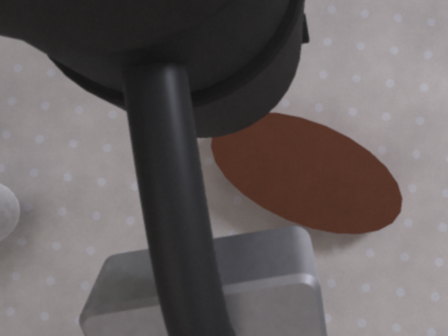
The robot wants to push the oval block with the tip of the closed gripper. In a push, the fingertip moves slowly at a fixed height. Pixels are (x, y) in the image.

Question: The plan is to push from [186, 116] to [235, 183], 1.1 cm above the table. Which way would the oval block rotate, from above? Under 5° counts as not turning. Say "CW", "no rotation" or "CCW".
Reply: CCW
